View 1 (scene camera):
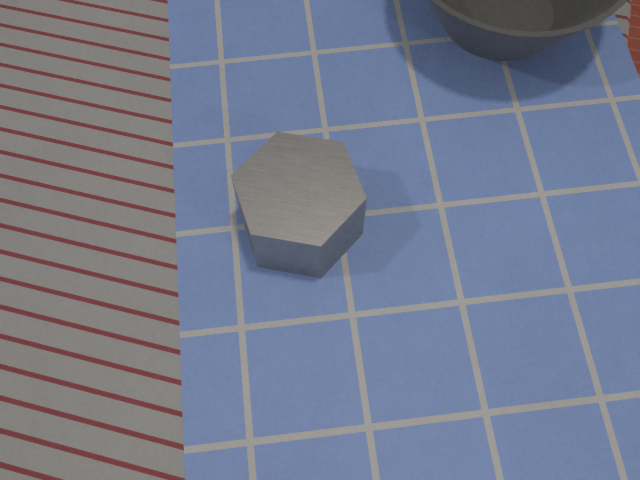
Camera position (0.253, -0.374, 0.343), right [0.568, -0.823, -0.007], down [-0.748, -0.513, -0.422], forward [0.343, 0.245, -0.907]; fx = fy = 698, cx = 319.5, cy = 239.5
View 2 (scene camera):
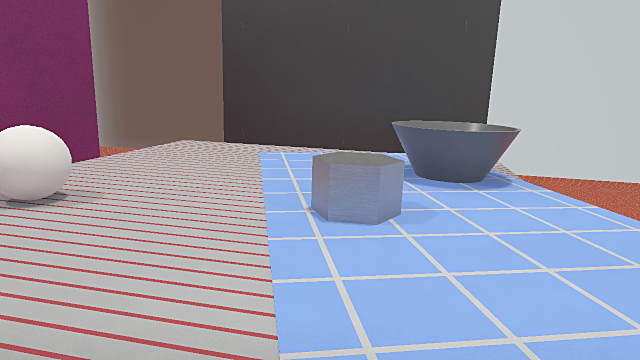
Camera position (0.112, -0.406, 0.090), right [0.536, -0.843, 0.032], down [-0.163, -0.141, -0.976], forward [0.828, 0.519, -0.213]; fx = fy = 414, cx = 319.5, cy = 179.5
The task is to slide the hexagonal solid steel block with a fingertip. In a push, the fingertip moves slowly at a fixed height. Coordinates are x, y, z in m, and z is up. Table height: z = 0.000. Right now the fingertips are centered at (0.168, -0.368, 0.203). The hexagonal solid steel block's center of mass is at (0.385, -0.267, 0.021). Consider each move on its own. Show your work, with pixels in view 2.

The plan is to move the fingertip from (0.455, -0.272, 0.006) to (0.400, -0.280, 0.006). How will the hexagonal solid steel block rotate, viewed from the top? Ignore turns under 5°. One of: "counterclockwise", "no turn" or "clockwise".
Center of mass: (356, 185)
Path: (396, 188) to (379, 202)
Looking along the push, its line passes 0.015 m left of the center of mass.
Pushing on the left turns it clockwise.
Answer: clockwise

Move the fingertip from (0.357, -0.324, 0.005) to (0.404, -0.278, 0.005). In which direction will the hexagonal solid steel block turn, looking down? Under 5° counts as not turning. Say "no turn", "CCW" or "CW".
Center of mass: (356, 185)
Path: (414, 230) to (378, 202)
Looking along the push, its line passes 0.021 m right of the center of mass.
Pushing on the right turns it counterclockwise.
Answer: CCW

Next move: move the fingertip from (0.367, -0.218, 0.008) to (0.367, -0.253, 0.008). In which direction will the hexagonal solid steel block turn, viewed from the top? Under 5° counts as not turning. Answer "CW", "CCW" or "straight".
Center of mass: (356, 185)
Path: (289, 195) to (326, 202)
Looking along the push, its line passes 0.018 m right of the center of mass.
Pushing on the right turns it counterclockwise.
Answer: CCW

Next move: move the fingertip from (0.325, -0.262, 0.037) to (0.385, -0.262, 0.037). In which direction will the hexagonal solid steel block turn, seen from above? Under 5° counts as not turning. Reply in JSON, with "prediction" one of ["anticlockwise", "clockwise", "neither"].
Center of mass: (356, 185)
Path: (306, 175) to (351, 163)
Looking along the push, its line passes 0.006 m left of the center of mass.
Pushing on the left turns it clockwise.
Answer: {"prediction": "clockwise"}
